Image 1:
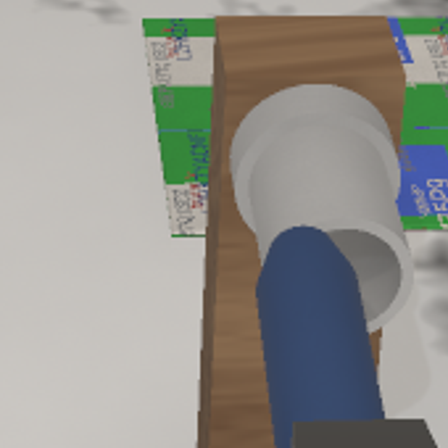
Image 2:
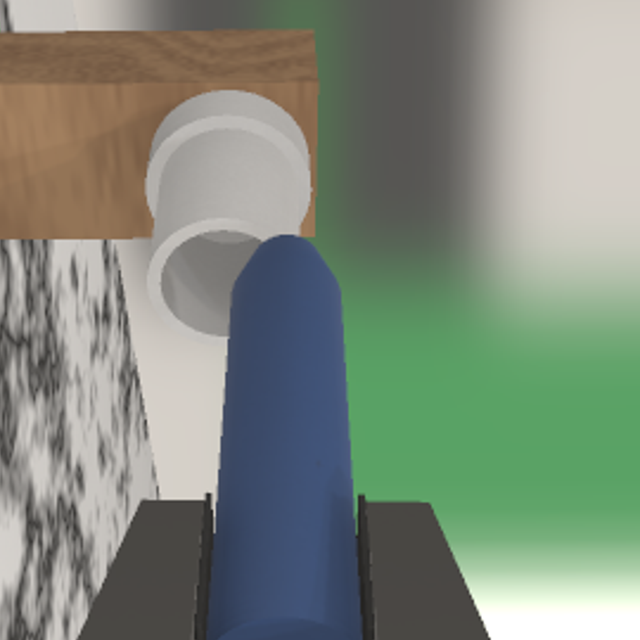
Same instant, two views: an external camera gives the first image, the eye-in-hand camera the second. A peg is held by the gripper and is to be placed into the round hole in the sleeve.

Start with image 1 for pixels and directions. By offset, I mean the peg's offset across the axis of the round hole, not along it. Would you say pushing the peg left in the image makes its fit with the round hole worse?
Yes
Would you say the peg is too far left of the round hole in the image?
Yes
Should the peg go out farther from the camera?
Yes
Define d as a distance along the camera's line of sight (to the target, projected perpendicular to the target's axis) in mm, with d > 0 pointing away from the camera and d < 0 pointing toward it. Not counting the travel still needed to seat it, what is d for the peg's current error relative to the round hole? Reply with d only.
-9.1
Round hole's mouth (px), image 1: (340,280)
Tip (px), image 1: (301,253)
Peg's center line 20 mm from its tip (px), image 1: (316,349)
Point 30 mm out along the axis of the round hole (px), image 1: (373,422)
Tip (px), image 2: (286,264)
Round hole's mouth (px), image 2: (224,285)
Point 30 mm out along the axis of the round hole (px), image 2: (218,440)
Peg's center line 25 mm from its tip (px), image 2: (285,390)
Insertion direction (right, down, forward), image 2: [0.00, -0.61, 0.79]
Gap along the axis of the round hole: 4.9 mm
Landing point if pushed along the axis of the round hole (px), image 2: (285,243)
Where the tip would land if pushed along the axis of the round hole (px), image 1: (297,232)
